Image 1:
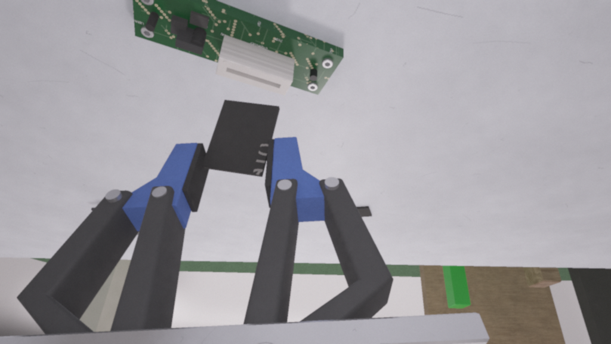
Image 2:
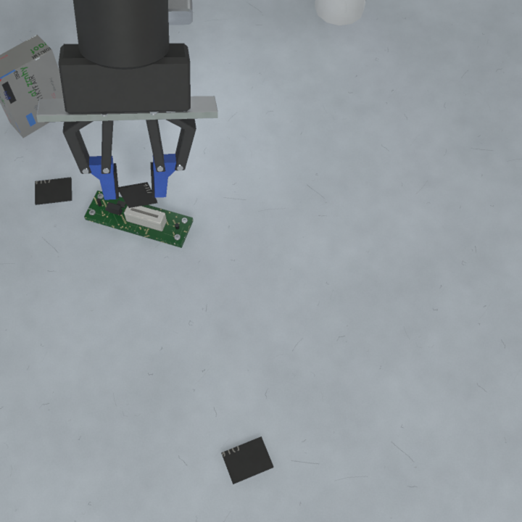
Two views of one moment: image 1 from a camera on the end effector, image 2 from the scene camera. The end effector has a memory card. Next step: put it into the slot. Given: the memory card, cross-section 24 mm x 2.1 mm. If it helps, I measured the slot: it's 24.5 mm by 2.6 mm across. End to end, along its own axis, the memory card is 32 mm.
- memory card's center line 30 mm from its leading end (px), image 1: (233, 167)
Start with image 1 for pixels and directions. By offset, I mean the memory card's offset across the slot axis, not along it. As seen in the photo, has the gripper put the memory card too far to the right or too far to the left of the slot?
It has put it too far to the right.
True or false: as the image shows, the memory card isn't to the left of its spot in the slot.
True
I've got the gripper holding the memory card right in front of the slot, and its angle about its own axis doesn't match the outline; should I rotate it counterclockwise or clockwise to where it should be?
Rotate it 25° clockwise.
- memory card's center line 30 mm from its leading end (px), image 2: (133, 186)
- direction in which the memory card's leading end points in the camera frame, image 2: [0.11, 0.39, 0.91]
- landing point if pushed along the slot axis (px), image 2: (145, 213)
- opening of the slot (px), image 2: (144, 212)
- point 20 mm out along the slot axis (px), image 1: (248, 114)
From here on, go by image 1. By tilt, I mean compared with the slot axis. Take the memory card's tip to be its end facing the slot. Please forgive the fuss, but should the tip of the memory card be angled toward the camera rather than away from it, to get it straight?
No
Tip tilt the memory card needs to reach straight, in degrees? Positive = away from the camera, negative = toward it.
+5°
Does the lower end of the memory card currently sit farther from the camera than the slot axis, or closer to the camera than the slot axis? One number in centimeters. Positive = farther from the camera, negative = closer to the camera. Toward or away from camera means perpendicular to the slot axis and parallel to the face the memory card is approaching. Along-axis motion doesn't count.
0.1
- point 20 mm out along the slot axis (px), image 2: (141, 199)
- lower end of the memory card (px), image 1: (252, 104)
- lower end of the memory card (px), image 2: (143, 204)
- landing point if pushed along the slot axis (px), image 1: (256, 79)
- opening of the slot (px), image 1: (254, 78)
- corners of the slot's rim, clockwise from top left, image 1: (227, 67), (281, 84), (279, 88), (225, 71)
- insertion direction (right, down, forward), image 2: [-0.01, 0.46, 0.89]
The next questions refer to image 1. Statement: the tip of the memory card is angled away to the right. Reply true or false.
true
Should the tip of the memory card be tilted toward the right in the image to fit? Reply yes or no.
no
